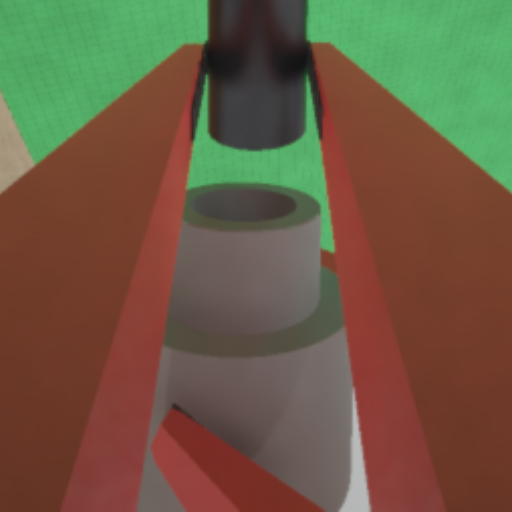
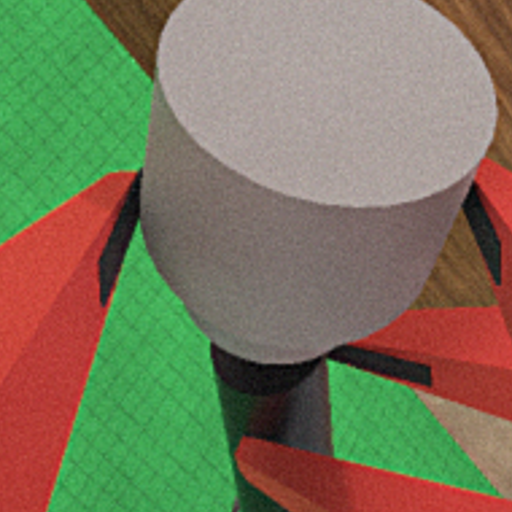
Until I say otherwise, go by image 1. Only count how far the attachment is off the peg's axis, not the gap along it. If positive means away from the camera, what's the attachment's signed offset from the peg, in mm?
-1.2 mm

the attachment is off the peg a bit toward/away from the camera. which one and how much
toward, 1.2 mm

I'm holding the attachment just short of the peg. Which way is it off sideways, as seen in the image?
Left.

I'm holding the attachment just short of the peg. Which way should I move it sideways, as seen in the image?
Right.

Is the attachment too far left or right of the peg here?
left

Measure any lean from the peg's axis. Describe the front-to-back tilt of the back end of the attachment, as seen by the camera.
Leaning toward the camera

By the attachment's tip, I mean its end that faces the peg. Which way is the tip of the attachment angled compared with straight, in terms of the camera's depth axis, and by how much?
Away from the camera, 14°

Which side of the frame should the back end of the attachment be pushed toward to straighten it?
Right

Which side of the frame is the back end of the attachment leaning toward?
Left

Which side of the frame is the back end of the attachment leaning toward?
Left
